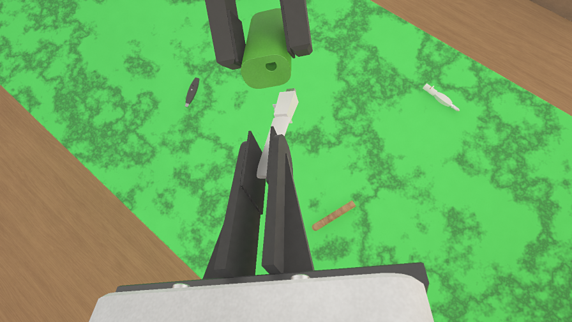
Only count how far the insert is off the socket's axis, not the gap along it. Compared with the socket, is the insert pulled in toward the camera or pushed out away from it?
Pushed out
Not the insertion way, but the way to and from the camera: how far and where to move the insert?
11.0 mm closer to the camera
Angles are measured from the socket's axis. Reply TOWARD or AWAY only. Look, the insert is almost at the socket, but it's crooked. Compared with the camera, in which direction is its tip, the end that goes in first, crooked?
TOWARD
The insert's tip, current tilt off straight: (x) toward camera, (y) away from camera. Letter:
x
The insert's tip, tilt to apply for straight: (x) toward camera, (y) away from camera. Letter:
y
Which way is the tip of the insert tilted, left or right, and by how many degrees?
Right, 11.6 degrees
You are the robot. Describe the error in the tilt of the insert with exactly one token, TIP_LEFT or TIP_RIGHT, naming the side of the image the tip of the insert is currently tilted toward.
TIP_RIGHT
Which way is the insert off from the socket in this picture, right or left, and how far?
Right, 10.9 mm
